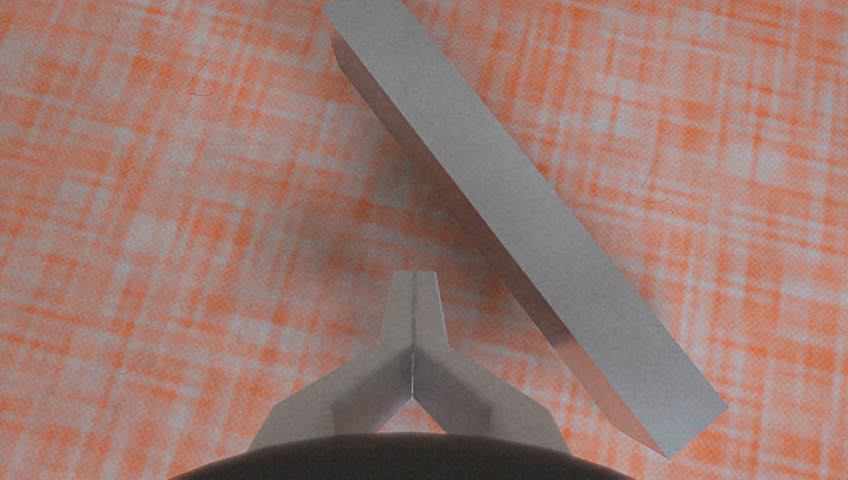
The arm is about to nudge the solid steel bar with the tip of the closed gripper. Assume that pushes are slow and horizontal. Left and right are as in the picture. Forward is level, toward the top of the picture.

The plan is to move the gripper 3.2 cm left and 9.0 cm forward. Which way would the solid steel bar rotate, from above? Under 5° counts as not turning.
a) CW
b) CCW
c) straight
c
